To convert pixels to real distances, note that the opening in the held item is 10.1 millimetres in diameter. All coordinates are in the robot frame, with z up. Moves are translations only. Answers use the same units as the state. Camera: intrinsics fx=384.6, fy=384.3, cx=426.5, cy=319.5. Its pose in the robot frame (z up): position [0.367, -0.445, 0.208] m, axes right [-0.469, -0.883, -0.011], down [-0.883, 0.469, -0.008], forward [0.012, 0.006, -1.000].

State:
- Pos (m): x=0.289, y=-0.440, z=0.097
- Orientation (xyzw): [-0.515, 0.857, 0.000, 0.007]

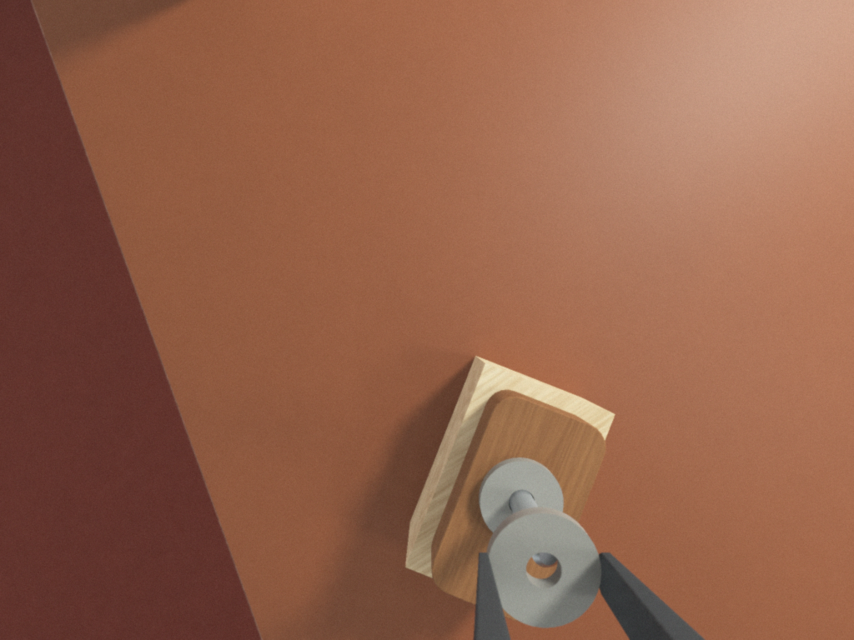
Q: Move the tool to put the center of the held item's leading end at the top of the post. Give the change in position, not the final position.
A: x=0.000, y=-0.003, z=-0.001

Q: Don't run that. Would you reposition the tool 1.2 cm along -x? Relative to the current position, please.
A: x=-0.012, y=0.000, z=0.000
